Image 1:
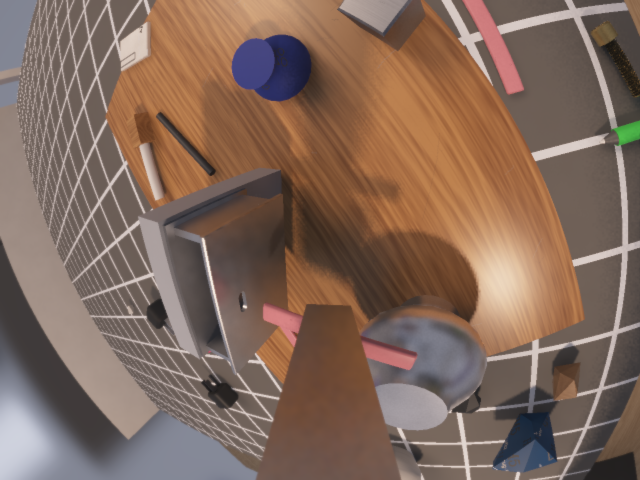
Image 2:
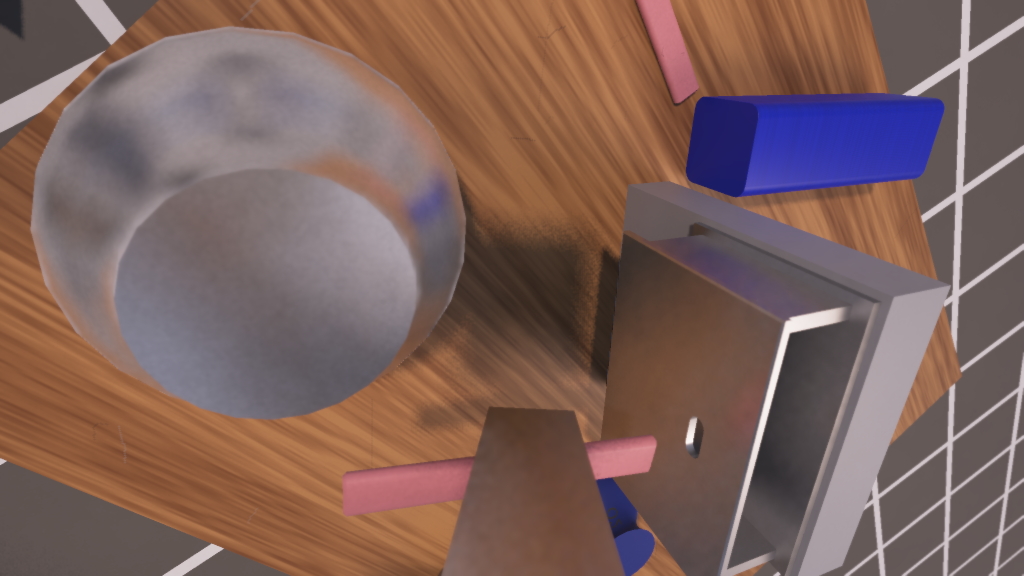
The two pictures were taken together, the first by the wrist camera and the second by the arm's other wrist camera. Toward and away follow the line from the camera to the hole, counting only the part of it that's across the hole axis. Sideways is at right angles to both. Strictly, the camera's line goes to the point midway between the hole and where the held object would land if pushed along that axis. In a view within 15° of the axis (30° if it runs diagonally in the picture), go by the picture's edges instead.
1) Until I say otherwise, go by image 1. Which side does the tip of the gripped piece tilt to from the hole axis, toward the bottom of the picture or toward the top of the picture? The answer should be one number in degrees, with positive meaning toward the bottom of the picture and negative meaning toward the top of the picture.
-0.6
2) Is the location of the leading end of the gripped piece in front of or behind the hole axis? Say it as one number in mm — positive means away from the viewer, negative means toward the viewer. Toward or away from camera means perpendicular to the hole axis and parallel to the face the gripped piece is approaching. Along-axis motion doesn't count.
-0.5
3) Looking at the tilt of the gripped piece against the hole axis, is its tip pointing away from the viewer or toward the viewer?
Toward
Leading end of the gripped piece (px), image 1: (264,310)
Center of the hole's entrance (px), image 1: (242,302)
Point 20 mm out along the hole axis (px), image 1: (284,318)
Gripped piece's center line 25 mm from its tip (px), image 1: (324,333)
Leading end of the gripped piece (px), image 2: (650,453)
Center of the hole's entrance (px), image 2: (694,437)
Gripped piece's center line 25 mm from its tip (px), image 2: (534,468)
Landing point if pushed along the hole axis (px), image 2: (695,440)
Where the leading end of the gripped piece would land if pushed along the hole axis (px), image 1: (242,301)
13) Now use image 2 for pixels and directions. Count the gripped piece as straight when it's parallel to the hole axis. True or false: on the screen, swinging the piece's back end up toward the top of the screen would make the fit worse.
True
